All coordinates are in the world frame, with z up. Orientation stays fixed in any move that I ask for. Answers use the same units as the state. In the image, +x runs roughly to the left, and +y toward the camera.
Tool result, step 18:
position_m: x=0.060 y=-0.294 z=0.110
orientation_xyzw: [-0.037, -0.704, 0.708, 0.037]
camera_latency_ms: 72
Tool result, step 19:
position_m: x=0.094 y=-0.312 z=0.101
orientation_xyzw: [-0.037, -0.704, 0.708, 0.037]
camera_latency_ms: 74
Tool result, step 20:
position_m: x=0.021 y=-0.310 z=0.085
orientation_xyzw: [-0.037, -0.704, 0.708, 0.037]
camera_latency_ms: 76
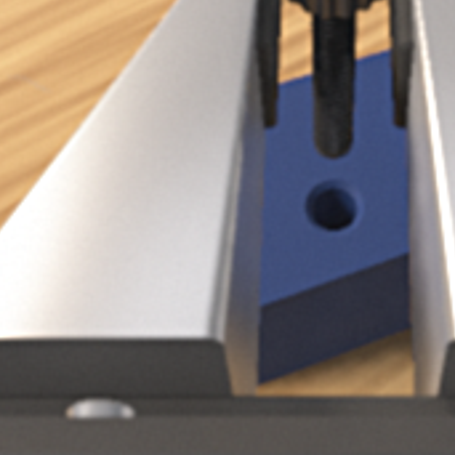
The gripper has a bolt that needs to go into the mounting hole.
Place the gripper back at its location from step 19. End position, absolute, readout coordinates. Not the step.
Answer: x=0.094 y=-0.312 z=0.101
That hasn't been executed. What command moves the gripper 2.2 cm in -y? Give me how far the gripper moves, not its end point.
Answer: x=0.000 y=-0.022 z=0.000
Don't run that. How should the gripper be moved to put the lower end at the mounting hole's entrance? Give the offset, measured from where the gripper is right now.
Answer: x=0.000 y=0.000 z=-0.019
